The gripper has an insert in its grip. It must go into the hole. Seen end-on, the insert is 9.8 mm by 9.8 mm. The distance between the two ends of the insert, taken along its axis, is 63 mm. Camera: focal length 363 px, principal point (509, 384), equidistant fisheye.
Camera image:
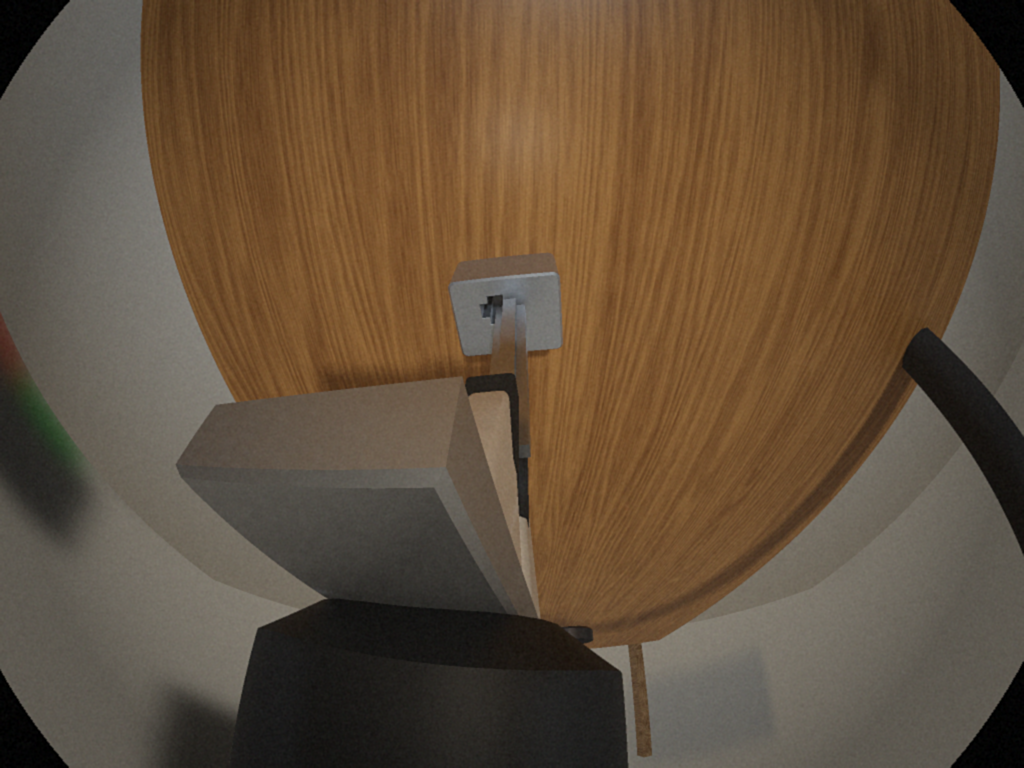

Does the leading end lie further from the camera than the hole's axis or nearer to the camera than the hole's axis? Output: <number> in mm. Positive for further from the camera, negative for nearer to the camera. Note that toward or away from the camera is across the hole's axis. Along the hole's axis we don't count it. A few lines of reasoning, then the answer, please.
Leading end at (511, 311), hole at (496, 310)
Gap along the axis ≈ 1.7 mm
Pushed straight in, it lands at (511, 309)
Its miss has a component of 2.0 px nearer to the camera
Scale that way ≈ 2.5 px/mm
Offset = 2.0 / 2.5 = 0.8 mm
=> -0.8

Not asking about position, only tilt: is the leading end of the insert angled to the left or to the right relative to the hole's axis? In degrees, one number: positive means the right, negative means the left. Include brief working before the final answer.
Leading end at (511, 311)
30 mm back along its center line: (509, 361)
If it were straight, that would be at (509, 360)
The difference has a component of 0.2 px to the right
At about 3.56 px/mm, that's 0.2 / 3.56 = 0.1 mm
Its rear end leans asin(0.1 / 30) = 0° that way
=> 0

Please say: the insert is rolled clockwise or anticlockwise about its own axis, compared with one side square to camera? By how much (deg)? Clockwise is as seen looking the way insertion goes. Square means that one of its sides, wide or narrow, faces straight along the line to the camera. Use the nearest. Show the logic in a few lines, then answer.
Across its leading end, its midline runs from (497, 312) to (525, 309)
Square to the camera, that would run from (497, 310) to (525, 311)
So it's rolled about 10° anticlockwise
=> anticlockwise, 10°
